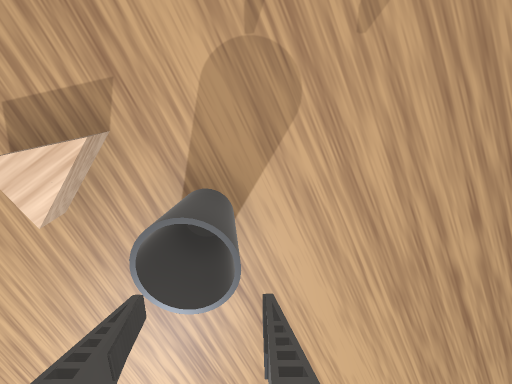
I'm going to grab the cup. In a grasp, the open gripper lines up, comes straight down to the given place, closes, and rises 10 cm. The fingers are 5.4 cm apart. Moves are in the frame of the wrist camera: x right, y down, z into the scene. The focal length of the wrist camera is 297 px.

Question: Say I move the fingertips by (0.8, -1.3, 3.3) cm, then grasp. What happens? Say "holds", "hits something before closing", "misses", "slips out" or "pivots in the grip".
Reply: holds

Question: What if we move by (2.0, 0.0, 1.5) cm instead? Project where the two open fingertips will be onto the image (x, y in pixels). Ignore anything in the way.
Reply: (194, 295) and (300, 294)

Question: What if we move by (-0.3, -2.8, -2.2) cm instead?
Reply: (116, 254) and (255, 253)
